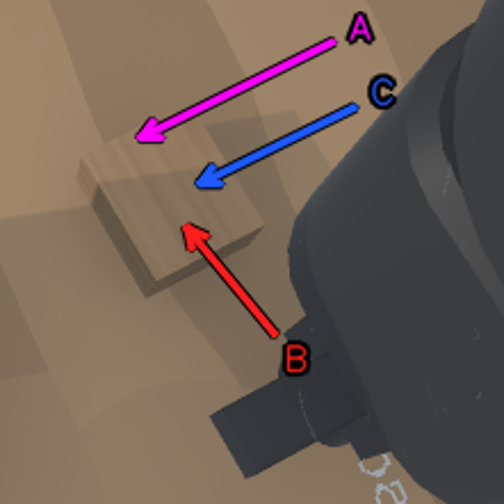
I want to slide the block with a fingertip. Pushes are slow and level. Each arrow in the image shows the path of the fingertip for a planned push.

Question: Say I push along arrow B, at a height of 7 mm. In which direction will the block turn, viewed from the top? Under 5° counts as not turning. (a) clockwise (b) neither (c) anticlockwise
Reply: b
